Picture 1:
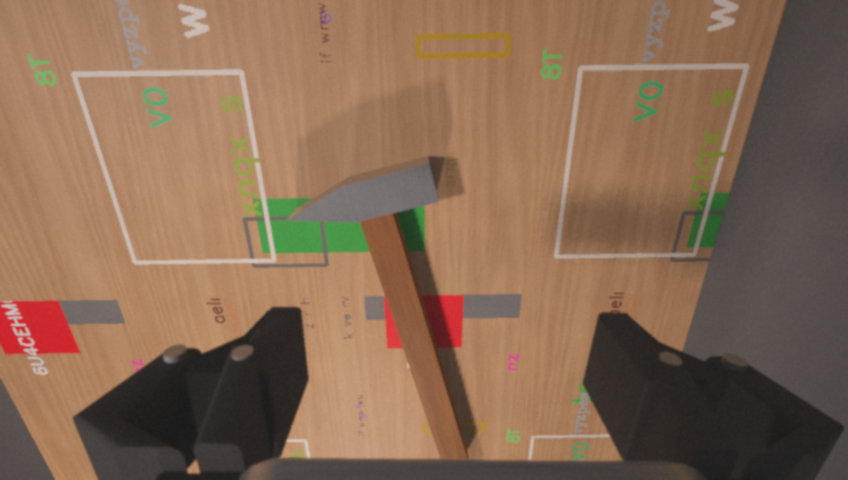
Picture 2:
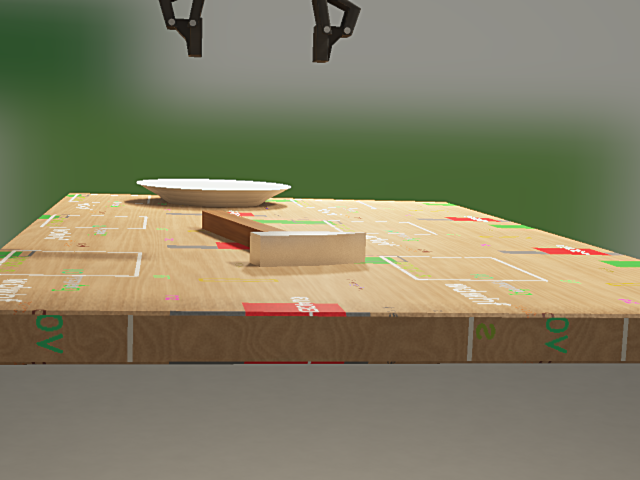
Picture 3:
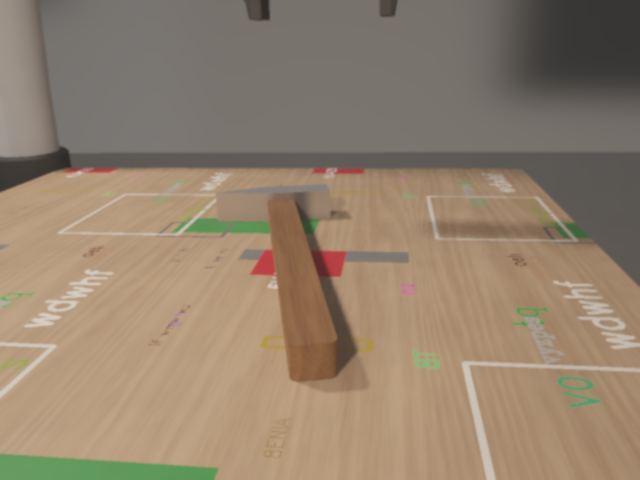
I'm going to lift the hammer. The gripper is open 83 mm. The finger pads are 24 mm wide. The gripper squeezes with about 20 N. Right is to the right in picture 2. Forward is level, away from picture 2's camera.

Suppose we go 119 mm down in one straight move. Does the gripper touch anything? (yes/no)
no
